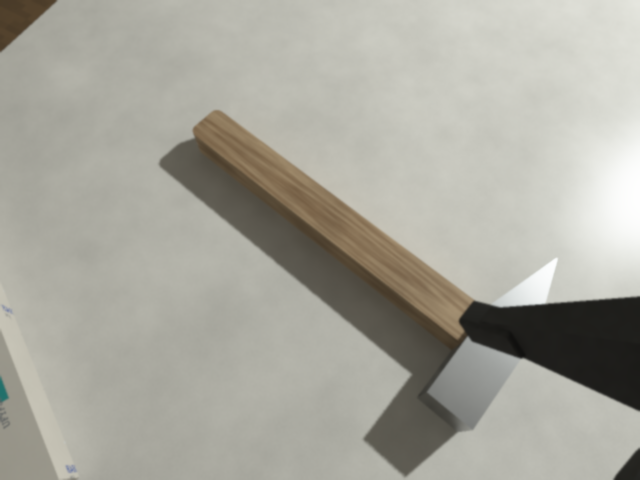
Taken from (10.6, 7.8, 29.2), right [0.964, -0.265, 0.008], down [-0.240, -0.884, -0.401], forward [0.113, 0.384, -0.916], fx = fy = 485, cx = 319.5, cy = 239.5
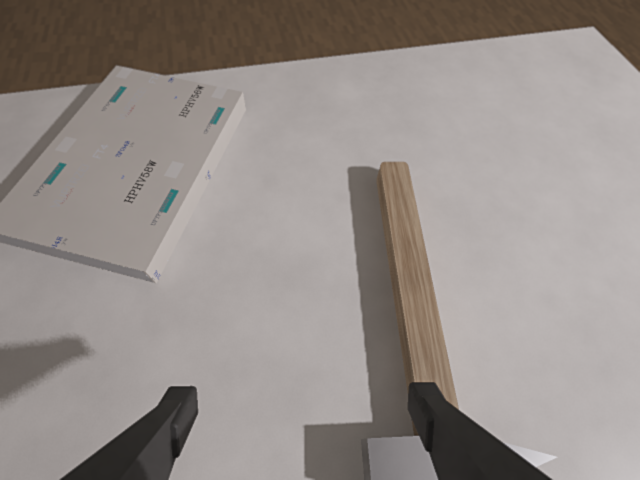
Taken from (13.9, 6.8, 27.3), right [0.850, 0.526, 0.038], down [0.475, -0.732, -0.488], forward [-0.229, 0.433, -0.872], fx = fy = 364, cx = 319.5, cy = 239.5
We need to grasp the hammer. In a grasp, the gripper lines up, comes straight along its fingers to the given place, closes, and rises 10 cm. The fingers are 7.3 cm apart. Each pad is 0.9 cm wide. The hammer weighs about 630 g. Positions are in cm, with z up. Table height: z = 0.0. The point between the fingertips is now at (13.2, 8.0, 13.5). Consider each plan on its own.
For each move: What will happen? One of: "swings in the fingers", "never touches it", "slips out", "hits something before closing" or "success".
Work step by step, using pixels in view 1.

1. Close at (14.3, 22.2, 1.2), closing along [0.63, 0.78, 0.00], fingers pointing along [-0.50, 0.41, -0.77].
Open fingertips: (289, 249) and (335, 159)
Their height above the table: 1.2 cm
Way in: clear.
The fingers overlap it by 1.6 cm from their tips.
Width at the pads: 3.3 cm
Once gripped, the pads press on it about 20° from head-on.
Weight: about 630 g
Center of mass: (466, 333)
That's more twist than the pads can resist.
Answer: swings in the fingers

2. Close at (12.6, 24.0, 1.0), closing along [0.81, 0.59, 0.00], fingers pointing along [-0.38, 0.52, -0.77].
Open fingertips: (244, 225) and (315, 151)
Their height above the table: 1.0 cm
Way in: clear.
The fingers overlap it by 1.8 cm from their tips.
Width at the pads: 2.6 cm
Once gripped, the pads press on it head-on.
Weight: about 630 g
Center of mass: (466, 333)
That's more twist than the pads can resist.
Answer: swings in the fingers
